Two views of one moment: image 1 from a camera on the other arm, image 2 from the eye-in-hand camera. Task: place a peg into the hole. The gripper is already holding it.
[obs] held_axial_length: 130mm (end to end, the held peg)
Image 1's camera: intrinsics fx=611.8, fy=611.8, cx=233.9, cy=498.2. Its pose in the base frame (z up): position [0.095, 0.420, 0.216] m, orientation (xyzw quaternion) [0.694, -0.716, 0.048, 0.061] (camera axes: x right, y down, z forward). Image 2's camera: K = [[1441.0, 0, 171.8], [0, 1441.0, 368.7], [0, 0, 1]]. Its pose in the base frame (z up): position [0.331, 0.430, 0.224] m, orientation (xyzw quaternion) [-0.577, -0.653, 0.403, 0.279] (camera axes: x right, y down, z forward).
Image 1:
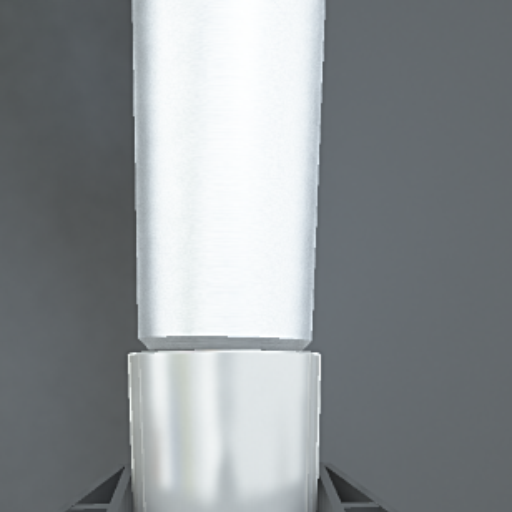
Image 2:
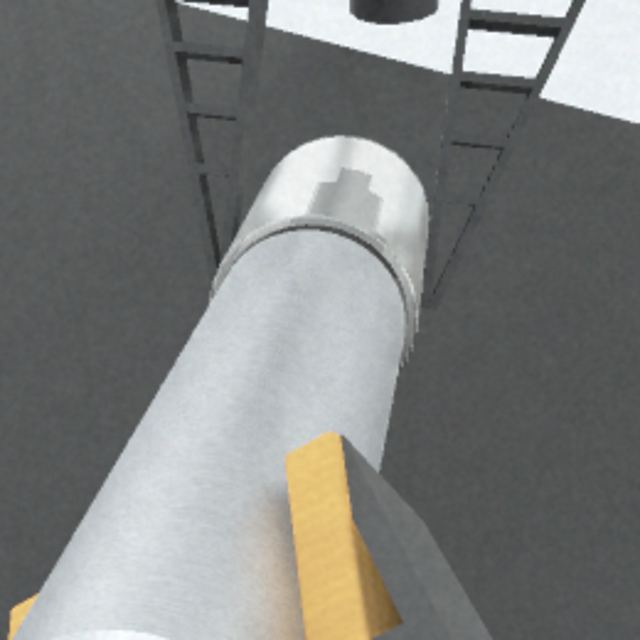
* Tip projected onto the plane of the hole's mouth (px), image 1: (225, 353)
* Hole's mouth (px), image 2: (311, 316)
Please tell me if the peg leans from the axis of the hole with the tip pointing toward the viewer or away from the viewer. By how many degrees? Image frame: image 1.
Away, 1 degree
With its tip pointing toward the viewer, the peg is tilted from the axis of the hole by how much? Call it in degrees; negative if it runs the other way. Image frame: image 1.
-1
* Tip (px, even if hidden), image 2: (311, 318)
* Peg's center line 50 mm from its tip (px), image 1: (228, 46)
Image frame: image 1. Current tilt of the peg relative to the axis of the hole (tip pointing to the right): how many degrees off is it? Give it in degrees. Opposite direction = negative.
-1
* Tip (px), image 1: (224, 351)
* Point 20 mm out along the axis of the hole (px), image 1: (224, 239)
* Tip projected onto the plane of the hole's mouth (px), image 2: (311, 317)
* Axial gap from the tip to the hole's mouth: 0.4 mm
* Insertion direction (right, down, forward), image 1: [0.00, 0.98, 0.20]
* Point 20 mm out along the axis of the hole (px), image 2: (298, 359)
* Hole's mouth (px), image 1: (224, 353)
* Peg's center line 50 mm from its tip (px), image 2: (267, 434)
